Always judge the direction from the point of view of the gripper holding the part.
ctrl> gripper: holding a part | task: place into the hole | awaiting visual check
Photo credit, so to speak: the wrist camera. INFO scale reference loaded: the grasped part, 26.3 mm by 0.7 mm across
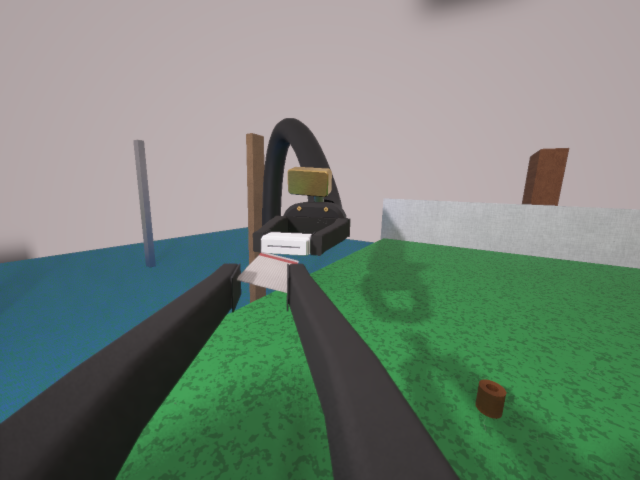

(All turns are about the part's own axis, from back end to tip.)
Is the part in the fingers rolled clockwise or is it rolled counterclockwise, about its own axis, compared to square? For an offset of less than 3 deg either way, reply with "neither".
Clockwise
